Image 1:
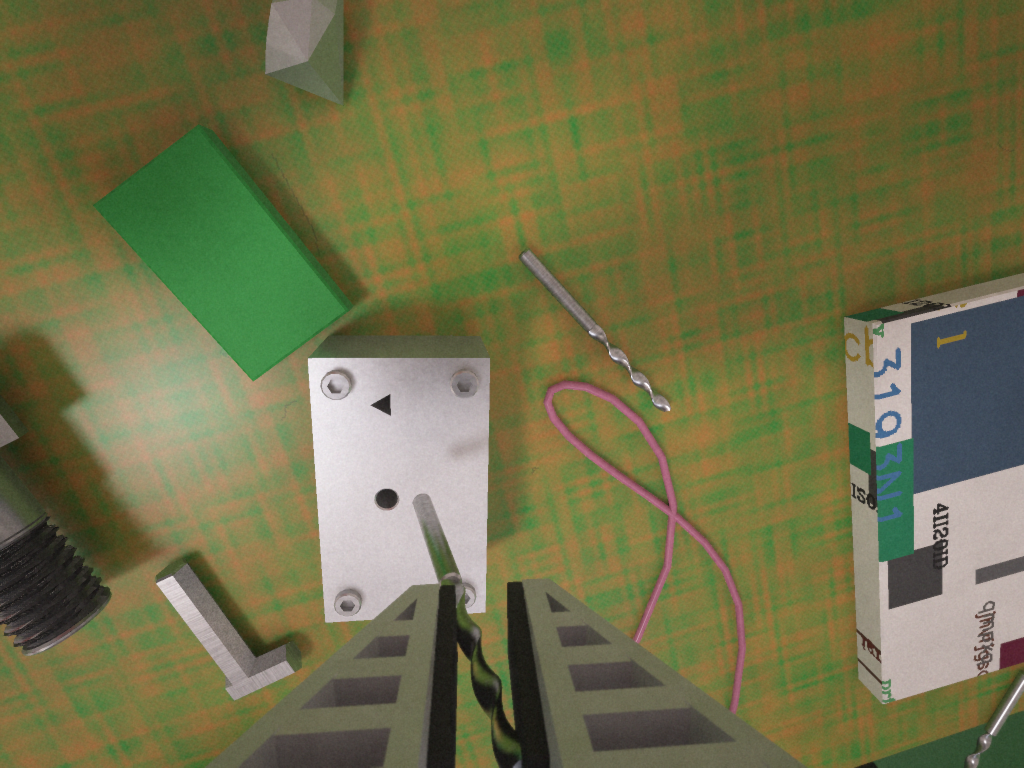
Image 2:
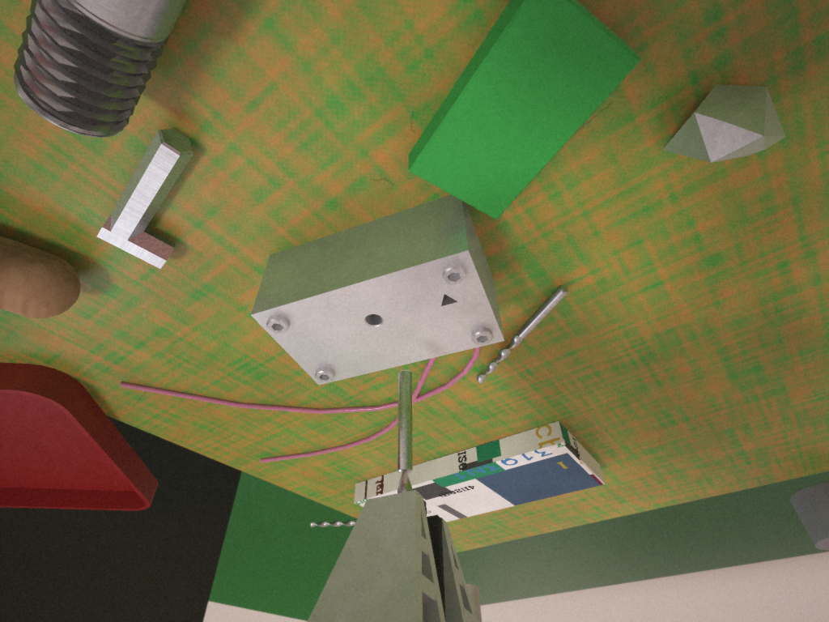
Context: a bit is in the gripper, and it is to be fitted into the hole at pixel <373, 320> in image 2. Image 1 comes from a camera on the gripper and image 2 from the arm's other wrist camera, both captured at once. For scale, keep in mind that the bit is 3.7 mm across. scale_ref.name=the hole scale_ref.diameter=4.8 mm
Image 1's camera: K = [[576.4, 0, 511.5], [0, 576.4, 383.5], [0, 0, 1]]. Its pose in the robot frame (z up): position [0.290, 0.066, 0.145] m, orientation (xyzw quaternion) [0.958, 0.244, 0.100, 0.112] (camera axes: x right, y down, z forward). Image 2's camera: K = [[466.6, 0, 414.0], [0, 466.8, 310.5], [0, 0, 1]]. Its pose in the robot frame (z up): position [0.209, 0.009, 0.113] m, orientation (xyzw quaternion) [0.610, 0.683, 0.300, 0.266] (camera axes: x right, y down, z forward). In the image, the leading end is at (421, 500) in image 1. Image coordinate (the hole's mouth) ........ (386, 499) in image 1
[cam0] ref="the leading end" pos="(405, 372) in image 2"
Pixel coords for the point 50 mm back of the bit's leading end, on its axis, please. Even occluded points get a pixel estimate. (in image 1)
(495, 708)
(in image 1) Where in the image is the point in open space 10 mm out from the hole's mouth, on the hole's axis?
(383, 521)
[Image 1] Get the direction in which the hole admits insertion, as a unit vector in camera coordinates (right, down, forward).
[-0.14, -0.26, 0.96]
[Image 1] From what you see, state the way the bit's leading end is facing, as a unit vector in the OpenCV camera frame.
[-0.32, -0.32, 0.89]
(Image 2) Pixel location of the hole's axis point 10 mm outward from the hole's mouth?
(371, 348)
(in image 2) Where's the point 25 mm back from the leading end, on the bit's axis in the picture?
(405, 467)
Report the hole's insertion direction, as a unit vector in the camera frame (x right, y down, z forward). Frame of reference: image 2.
[0.00, -0.73, 0.68]
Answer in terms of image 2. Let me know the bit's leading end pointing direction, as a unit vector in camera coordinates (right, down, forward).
[-0.01, -0.85, 0.52]
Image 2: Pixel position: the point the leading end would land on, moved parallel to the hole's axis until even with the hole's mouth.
(405, 332)
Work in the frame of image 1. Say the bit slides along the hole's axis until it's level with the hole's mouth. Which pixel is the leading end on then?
(422, 471)
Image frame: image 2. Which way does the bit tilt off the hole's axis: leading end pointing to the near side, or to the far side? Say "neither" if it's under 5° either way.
Near side
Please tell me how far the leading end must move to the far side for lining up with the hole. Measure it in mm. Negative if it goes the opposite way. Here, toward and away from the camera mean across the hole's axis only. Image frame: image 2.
-4.4
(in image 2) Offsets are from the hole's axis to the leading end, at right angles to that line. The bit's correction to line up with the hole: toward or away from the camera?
Toward
